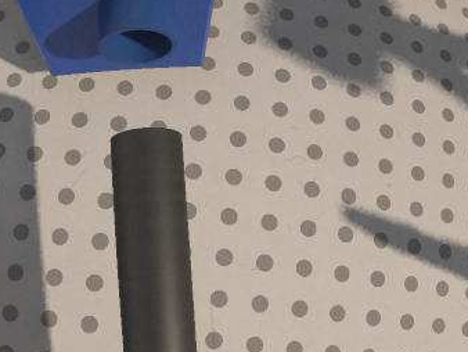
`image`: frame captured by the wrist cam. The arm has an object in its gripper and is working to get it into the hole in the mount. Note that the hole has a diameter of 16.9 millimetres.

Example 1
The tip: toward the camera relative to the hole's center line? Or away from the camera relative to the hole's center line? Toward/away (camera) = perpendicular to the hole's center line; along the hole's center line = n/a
Toward
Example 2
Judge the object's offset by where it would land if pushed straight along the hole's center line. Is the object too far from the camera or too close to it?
Too close to the camera, by 2 mm.
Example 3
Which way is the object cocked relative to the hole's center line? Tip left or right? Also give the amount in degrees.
Left, 1 degree
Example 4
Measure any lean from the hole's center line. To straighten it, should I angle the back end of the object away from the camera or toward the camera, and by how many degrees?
Toward the camera, 2 degrees
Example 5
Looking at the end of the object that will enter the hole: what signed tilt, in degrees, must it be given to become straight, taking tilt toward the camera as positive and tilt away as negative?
-2°
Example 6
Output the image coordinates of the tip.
x=146, y=138
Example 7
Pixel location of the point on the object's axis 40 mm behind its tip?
x=157, y=314
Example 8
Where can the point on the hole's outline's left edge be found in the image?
x=103, y=49
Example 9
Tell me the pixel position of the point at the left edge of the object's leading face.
x=110, y=140
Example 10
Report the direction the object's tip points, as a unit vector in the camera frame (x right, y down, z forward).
[-0.07, -1.00, -0.01]
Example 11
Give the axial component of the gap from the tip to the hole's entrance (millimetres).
25 mm
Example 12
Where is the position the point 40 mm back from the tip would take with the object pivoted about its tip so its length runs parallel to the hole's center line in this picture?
x=155, y=314
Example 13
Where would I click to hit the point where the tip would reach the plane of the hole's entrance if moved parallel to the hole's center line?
x=142, y=44
